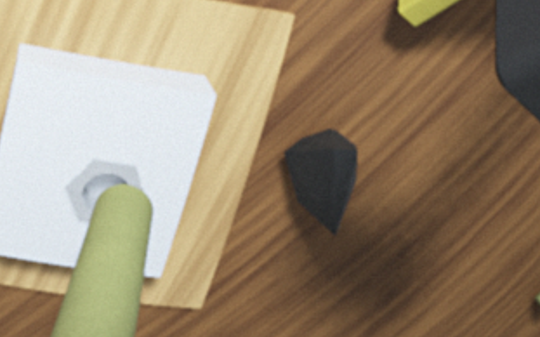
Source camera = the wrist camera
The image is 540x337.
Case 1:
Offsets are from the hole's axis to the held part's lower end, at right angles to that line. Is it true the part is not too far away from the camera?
Yes
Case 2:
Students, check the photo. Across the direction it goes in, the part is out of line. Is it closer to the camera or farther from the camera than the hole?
Closer
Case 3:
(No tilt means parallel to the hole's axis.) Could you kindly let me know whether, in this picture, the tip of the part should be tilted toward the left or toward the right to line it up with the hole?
The tip should be tilted toward the left.
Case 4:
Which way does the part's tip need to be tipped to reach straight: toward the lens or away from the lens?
Toward the lens, by 6°.
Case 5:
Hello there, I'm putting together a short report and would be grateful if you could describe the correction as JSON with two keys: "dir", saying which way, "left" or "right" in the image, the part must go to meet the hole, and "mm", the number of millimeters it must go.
{"dir": "left", "mm": 4.3}
